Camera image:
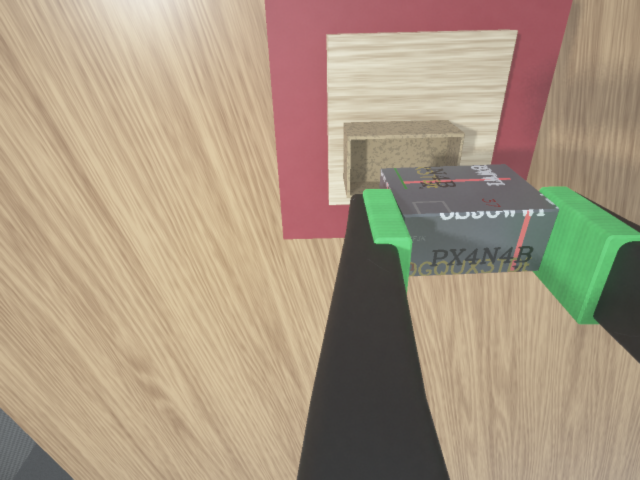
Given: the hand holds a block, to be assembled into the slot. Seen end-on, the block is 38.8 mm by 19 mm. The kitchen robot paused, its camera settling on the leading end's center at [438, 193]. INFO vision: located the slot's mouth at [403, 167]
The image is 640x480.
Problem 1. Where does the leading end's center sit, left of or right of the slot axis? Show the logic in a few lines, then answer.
Leading end at [438, 193], slot at [403, 167]
Gap along the axis ≈ 36.2 mm
Pushed straight in, it lands at [413, 158]
Its miss has a component of 8.8 px right
Scale that way ≈ 2.46 px/mm
Offset = 8.8 / 2.46 = 3.6 mm
So: right
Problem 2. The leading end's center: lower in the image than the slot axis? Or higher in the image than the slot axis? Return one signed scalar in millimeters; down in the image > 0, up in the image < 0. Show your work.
Leading end at [438, 193], slot at [403, 167]
Gap along the axis ≈ 36.2 mm
Pushed straight in, it lands at [413, 158]
Its miss has a component of 9.2 px up in the image
Scale that way ≈ 2.4 px/mm
Offset = 9.2 / 2.4 = 3.8 mm
So: -3.8
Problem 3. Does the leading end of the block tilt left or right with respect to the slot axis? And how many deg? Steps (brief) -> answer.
Leading end at [438, 193]
30 mm back along its center line: [474, 243]
If it were straight, that would be at [470, 239]
The difference has a component of 4.0 px right
At about 3.88 px/mm, that's 4.0 / 3.88 = 1.0 mm
Its tail end leans asin(1.0 / 30) = 2° that way, so its leading end points left
So: left, 2°
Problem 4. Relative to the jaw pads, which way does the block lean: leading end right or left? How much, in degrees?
left, 3°
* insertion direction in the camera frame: [-0.01, -0.50, 0.87]
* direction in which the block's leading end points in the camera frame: [-0.05, -0.53, 0.85]
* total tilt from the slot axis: 3°
